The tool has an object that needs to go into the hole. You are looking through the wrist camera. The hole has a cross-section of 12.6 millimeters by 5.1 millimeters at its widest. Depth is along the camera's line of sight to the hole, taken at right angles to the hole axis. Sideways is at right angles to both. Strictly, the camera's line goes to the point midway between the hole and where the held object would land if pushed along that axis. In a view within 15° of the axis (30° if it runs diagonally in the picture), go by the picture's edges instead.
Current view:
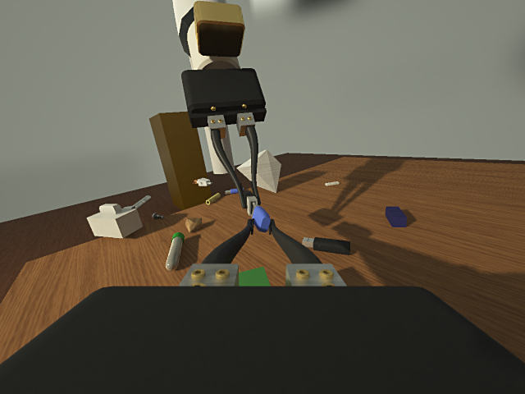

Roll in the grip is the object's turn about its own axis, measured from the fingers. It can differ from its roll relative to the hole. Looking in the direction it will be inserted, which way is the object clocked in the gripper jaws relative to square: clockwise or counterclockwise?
Clockwise
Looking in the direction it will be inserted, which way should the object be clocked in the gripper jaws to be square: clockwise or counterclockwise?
Counterclockwise
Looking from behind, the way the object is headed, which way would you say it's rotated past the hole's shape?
Clockwise.
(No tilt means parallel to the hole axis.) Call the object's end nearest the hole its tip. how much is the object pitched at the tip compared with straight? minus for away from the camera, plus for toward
-3°
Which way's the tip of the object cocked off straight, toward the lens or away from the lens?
Away
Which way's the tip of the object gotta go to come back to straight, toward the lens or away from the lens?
Toward
